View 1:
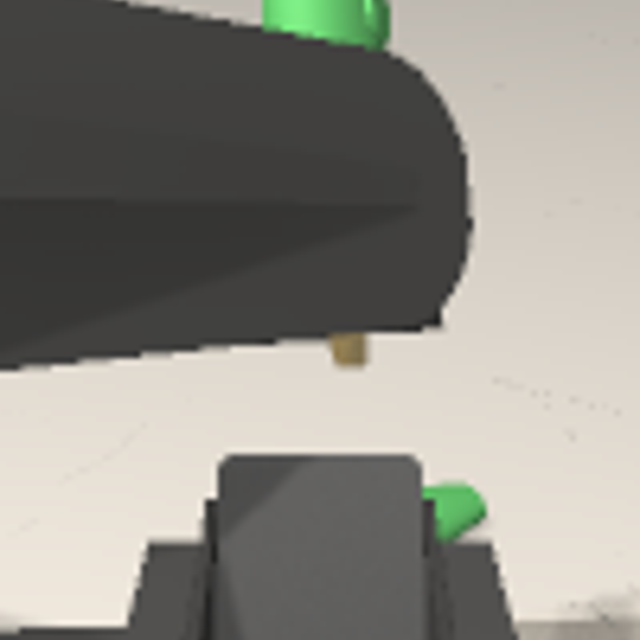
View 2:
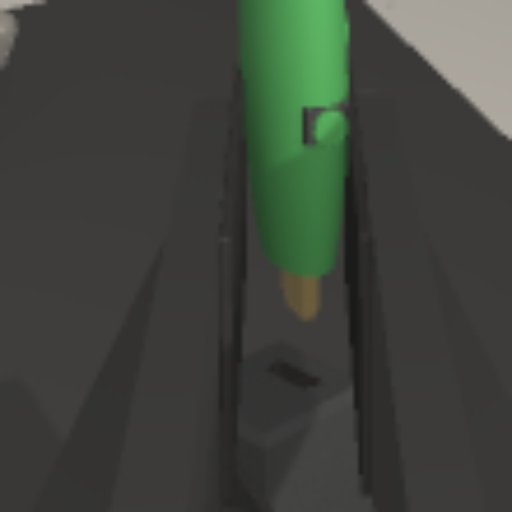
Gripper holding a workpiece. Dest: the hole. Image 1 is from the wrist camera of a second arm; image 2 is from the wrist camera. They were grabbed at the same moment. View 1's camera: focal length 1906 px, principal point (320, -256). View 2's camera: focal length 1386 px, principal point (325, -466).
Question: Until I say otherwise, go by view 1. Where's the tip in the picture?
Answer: (350, 368)

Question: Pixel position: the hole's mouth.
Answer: (352, 459)

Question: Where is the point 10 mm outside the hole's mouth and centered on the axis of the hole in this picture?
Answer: (351, 334)

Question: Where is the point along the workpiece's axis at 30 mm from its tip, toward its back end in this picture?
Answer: (323, 14)

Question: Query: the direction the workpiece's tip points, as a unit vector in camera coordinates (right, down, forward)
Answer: [0.08, 0.93, -0.35]

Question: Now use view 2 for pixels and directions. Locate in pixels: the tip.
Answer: (299, 309)

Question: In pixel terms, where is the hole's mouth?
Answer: (293, 374)

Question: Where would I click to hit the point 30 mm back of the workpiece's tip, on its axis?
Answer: (292, 30)

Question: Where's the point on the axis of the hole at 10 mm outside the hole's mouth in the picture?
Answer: (290, 277)

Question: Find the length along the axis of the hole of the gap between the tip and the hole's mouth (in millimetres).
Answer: 7.1 mm

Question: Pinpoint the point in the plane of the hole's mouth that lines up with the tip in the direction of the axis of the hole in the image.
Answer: (300, 379)

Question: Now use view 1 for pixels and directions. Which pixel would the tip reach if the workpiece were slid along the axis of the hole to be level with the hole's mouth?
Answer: (351, 458)

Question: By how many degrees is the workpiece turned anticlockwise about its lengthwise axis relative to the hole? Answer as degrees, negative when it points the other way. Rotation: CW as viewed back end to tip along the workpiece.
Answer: -18.4

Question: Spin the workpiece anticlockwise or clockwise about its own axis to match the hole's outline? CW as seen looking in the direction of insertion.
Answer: Anticlockwise

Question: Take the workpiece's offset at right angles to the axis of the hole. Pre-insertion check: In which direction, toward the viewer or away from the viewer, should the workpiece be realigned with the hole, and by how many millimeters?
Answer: Away from the viewer, 1.3 mm

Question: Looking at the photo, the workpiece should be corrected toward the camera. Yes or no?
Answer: No

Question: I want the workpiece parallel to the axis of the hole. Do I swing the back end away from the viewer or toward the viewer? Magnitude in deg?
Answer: Away, 4.6 degrees

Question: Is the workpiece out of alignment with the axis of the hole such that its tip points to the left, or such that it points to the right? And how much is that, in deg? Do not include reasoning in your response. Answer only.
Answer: Right, 3.9 degrees

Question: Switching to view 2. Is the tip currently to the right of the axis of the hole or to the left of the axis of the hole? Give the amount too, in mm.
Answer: Right, 0.8 mm
